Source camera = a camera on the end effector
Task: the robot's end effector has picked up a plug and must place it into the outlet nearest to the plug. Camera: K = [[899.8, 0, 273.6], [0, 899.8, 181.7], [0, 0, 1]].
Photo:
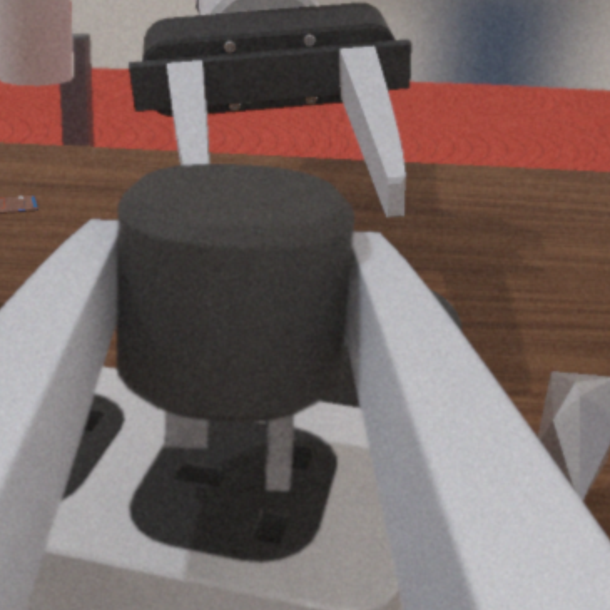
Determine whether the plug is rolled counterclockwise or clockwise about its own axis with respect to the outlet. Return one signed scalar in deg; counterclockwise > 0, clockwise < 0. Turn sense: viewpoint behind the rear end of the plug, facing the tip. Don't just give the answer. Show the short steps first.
Across its tip, its midline runs from (164, 443) to (286, 447)
Matched to the outlet, that would run from (168, 434) to (284, 456)
So it's rolled about 15° counterclockwise
Answer: 15
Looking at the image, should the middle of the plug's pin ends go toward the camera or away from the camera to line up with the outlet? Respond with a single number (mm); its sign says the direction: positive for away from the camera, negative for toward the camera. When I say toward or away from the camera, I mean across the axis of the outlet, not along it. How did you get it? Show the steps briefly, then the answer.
Tip at (225, 445), outlet at (237, 480)
Gap along the axis ≈ 9.0 mm
Pushed straight in, it lands at (224, 485)
Its miss has a component of 4.8 px toward the camera
Scale that way ≈ 3.32 px/mm
Offset = 4.8 / 3.32 = 1.4 mm
Answer: 1.4
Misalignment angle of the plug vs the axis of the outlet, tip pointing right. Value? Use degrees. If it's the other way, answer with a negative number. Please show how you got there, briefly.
Tip at (225, 445)
50 mm back along its center line: (237, 193)
If it were straight, that would be at (229, 197)
The difference has a component of 8.1 px right
At about 5.79 px/mm, that's 8.1 / 5.79 = 1.4 mm
Its rear end leans asin(1.4 / 50) = 2° that way, so its tip points left
Answer: -2
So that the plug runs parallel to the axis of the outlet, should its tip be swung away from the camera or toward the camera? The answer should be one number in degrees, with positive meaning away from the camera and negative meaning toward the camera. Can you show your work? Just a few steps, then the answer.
If it were straight, the plug would be seen about 55° from end-on
It's seen about 57° from end-on
Its rear end leans 57 - 55 = 2° away from the camera, so its tip points toward the camera
Answer: 2
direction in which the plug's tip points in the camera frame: [-0.06, 0.96, 0.28]
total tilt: 3°
